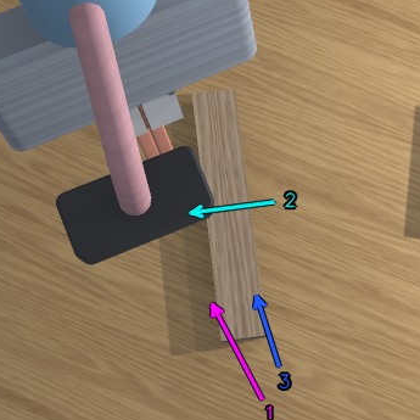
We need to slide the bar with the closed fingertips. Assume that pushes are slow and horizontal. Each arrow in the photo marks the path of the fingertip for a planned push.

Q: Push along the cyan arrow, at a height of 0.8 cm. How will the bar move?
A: It slides, and turns counterclockwise by about 20° (seen from above).
